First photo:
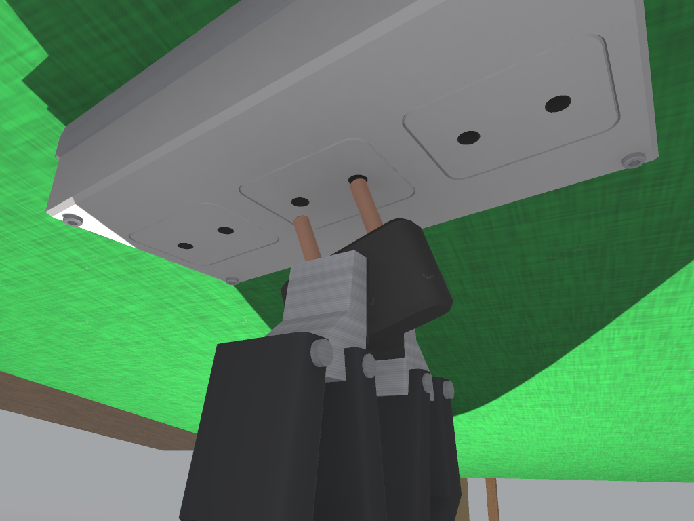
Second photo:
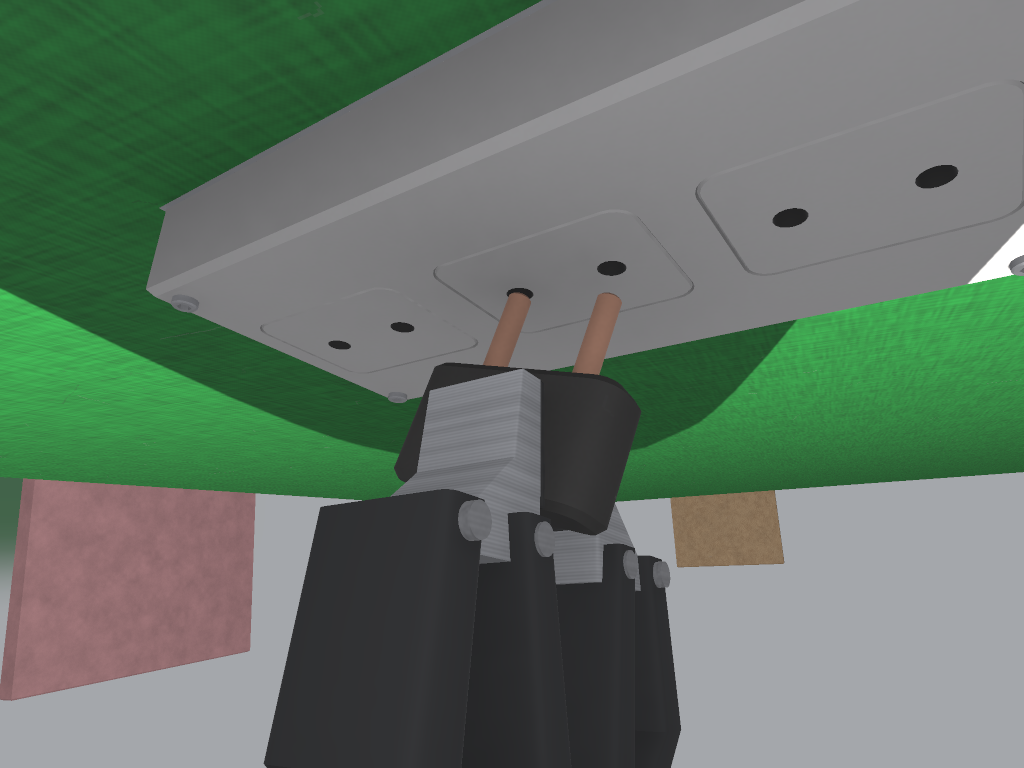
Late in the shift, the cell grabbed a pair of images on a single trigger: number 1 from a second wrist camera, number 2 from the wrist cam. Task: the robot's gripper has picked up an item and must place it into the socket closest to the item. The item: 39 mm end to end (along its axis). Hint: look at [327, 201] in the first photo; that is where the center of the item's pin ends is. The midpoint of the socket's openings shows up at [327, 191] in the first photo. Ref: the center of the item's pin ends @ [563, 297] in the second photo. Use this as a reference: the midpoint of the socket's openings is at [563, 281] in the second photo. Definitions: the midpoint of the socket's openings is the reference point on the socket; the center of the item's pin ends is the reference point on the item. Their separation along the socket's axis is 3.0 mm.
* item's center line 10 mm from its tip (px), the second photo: [546, 346]

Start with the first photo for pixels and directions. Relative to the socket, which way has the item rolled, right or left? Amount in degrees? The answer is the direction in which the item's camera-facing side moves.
2° right
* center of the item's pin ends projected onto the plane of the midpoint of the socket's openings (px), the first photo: [327, 191]
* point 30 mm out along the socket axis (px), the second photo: [561, 442]
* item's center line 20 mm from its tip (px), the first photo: [351, 267]
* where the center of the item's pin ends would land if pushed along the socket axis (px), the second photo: [563, 282]
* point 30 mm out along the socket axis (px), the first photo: [328, 298]

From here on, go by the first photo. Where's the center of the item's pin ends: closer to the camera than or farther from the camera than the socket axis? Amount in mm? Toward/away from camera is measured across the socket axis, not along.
0.2 mm closer

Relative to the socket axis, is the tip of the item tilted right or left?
left

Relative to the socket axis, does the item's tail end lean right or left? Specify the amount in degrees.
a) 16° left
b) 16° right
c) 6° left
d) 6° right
b

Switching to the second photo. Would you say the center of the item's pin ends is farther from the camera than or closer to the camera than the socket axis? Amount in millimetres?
0.2 mm farther

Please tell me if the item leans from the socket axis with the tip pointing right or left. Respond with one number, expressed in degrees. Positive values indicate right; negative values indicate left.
17

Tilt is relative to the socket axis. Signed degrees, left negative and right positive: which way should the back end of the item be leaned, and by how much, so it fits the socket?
+17°
